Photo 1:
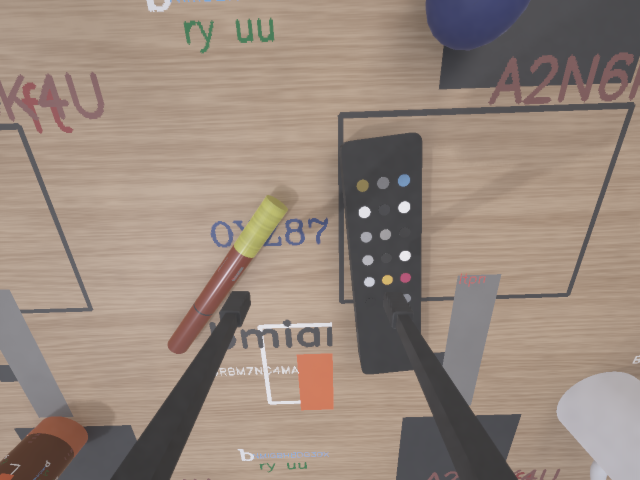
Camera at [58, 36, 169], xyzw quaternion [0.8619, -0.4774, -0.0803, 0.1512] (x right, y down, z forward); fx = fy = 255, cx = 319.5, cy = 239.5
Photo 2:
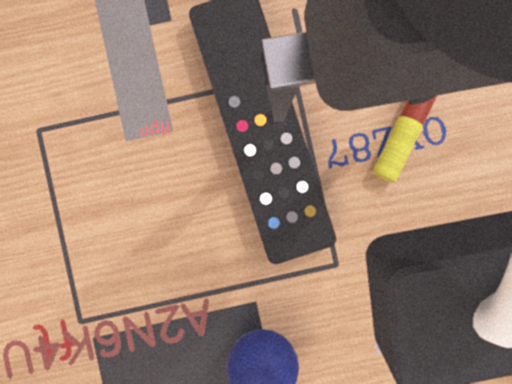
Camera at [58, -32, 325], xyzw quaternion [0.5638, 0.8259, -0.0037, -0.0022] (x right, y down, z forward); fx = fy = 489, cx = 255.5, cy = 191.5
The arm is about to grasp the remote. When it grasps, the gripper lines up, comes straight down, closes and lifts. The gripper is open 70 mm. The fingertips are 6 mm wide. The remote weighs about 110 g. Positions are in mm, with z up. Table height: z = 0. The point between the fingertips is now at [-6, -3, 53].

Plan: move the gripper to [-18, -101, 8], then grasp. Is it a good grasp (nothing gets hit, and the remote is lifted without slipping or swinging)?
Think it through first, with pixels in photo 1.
Open fingertips: [370, 335] and [460, 336]
Their height above the table: 8 mm
Way in: a finger hits the remote at [372, 341].
Answer: No.
